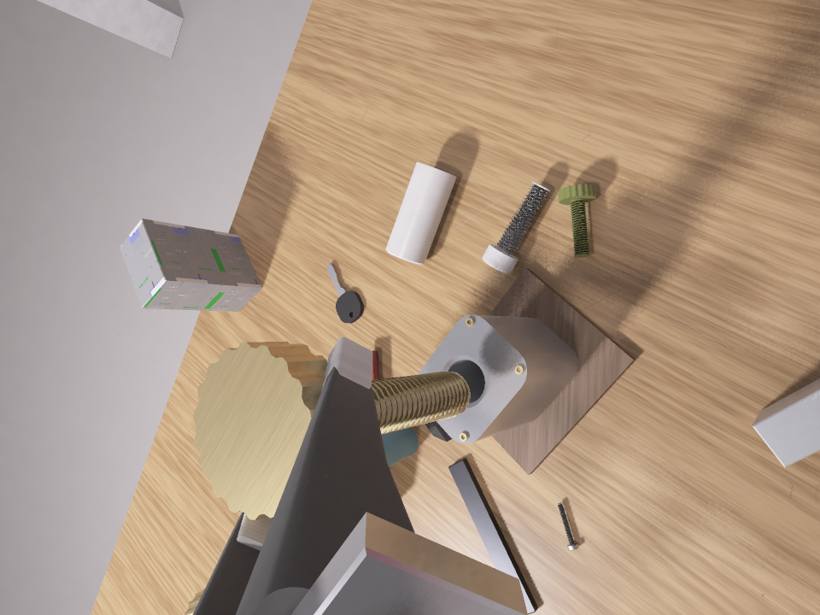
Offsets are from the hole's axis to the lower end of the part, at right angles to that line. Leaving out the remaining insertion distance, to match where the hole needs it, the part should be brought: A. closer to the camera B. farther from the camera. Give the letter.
B
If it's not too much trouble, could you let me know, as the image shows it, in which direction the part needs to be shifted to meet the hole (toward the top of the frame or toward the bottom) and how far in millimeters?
Toward the top of the frame, 4.3 mm
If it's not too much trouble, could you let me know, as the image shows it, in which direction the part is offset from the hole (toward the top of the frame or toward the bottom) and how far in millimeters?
Toward the bottom of the frame, 4.3 mm
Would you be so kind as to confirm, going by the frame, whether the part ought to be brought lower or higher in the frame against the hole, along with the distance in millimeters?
Higher, 4.3 mm
